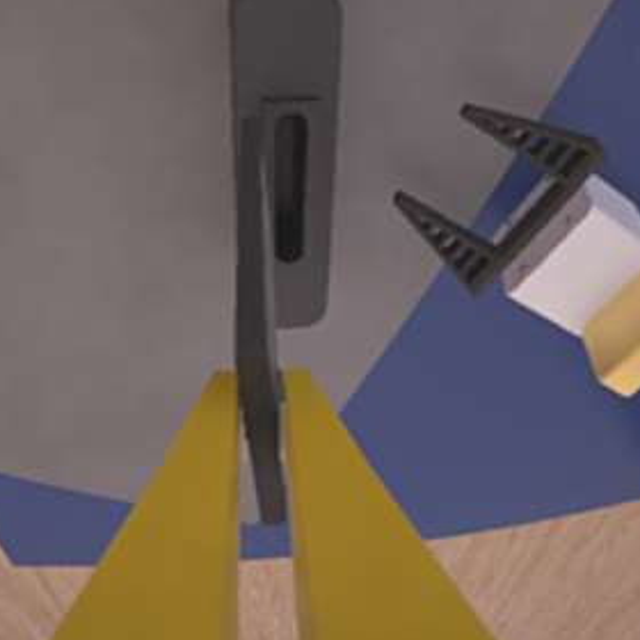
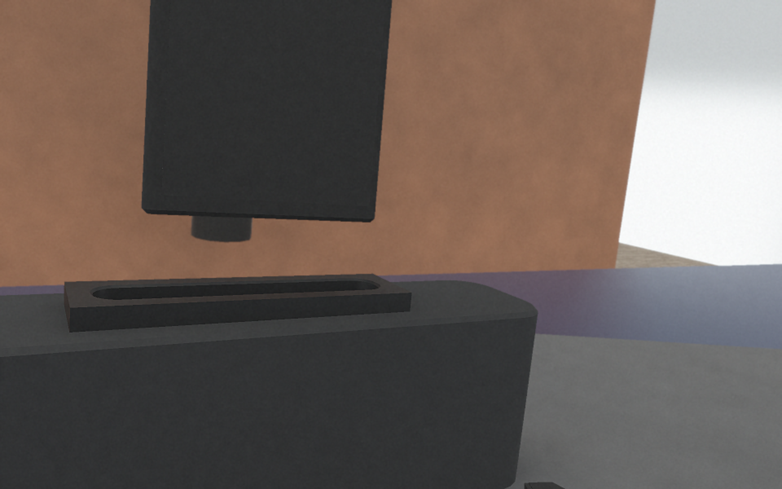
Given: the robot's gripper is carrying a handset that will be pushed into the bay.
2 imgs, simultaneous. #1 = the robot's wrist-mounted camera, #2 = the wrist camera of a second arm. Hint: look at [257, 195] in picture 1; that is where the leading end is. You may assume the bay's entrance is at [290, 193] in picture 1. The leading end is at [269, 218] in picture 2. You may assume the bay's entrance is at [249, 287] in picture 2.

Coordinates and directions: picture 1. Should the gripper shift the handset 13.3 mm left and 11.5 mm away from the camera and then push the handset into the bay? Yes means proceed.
No. That move goes the wrong way. Swing the handset's rear end 3° right, pivoting on its leading end. Roll it 4° clockwise, as seen from its rear end. Shift the handset 13.3 mm right and 11.5 mm away from the camera. Then push it straight in.
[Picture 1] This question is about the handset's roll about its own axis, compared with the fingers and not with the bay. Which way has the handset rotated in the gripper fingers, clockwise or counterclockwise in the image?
Counterclockwise
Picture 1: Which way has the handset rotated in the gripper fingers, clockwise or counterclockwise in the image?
Counterclockwise
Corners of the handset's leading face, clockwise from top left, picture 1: [243, 119], [256, 118], [270, 262], [258, 262]
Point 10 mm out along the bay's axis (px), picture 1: [293, 205]
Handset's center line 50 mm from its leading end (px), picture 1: [259, 267]
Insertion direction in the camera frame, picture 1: [-0.10, -0.60, 0.79]
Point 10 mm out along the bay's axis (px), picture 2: [251, 249]
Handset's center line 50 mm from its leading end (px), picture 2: [280, 35]
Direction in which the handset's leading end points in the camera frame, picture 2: [-0.08, 0.99, 0.10]
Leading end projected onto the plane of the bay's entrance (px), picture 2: [265, 273]
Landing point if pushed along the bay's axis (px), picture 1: [254, 176]
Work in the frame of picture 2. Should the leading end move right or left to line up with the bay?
Left
